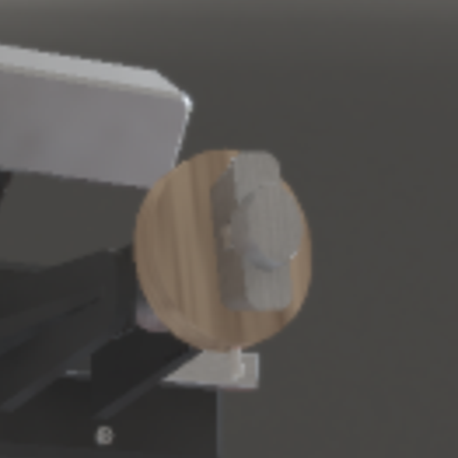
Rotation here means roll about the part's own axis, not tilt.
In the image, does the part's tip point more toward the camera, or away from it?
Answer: toward
